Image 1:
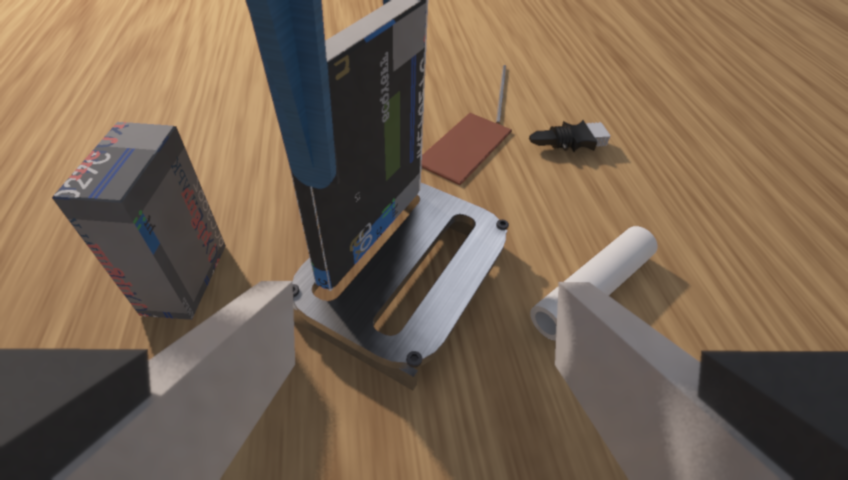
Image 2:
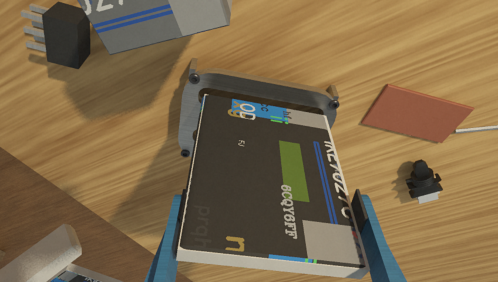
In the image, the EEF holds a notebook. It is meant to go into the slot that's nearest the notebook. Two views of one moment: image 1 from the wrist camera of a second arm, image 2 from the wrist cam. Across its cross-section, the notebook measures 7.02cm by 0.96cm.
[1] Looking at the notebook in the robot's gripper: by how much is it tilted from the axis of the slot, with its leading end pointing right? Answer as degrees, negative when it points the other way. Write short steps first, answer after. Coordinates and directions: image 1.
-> Leading end at (372, 232)
50 mm back along its center line: (366, 139)
If it were straight, that would be at (366, 139)
The difference has a component of 0.1 px left
At about 2.79 px/mm, that's 0.1 / 2.79 = 0.0 mm
Its tail end leans asin(0.0 / 50) = 0° that way
So: 0
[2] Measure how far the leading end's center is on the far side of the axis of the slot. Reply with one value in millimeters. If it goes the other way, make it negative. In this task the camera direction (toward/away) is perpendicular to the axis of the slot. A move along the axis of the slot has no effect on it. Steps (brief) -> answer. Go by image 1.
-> Image 1: leading end at (372, 232), slot at (370, 239)
Image 2: leading end at (264, 110), slot at (262, 106)
Let g be the gap along the axis, d the offset away from image 1's camera, and s the offset to the right in image 1
s ≈ 0.7 mm
In image 1 it looks 2.9 mm out along the axis: 0.66 g + 0.75 d = 2.9
In image 2 it looks 2.2 mm out along the axis: 0.6 g - 0.29 d + 0.75 s = 2.2
Solving: g = 3.3 mm, d = 1.0 mm
So: 1.0
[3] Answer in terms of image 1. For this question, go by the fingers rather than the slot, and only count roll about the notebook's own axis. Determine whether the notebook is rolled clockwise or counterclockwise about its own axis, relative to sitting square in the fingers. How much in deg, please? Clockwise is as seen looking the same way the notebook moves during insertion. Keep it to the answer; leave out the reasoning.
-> 12° clockwise
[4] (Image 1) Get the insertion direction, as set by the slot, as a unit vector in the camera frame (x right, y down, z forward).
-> [-0.04, 0.68, 0.74]
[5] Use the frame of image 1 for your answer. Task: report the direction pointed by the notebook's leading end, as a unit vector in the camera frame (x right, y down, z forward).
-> [-0.04, 0.68, 0.74]
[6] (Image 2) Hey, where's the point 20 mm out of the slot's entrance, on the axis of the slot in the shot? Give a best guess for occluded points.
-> (263, 129)
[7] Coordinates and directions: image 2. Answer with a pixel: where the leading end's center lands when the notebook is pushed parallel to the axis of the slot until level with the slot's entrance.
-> (264, 107)
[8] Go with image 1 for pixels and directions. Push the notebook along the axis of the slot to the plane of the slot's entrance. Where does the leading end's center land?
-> (372, 237)
